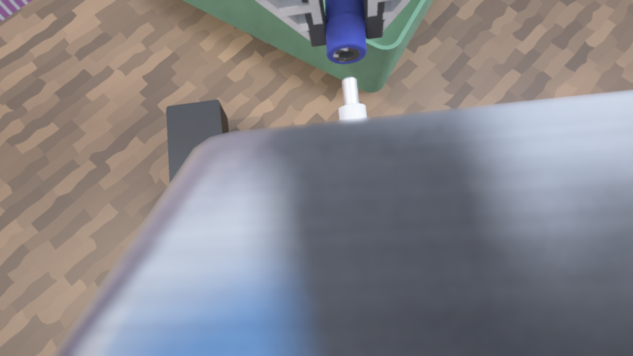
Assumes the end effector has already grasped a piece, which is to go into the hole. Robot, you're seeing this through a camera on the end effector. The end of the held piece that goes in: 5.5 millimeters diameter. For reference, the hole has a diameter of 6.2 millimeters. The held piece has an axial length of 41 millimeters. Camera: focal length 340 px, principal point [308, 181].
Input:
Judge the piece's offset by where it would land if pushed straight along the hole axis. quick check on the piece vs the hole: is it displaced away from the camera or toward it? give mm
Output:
toward the camera, 2.1 mm
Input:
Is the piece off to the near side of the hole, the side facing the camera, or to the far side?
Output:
near
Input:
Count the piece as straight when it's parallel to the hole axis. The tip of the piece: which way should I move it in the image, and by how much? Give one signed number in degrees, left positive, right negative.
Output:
-3.1°
